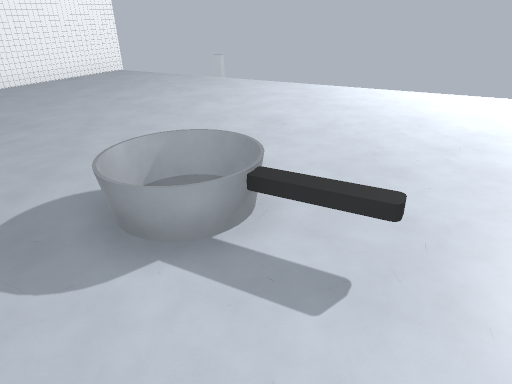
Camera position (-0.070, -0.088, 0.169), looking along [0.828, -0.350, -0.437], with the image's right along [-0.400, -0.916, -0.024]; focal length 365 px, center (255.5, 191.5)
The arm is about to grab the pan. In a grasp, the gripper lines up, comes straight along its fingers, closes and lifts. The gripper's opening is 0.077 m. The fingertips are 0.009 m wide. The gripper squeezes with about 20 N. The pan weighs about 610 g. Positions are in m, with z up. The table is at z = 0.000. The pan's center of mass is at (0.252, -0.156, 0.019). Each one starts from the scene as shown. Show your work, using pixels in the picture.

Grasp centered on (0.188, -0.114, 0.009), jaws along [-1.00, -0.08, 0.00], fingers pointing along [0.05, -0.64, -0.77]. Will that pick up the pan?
Open fingertips: (150, 218) and (176, 265)
Their height above the table: 0.009 m
Way in: a finger hits the pan at (104, 181).
Answer: No.

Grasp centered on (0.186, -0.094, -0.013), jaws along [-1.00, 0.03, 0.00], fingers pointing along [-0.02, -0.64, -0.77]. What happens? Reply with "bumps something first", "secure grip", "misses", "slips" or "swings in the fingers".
Open fingertips: (135, 245) and (146, 301)
Their height above the table: -0.013 m
Way in: a finger hits the table at (112, 236).
Answer: bumps something first
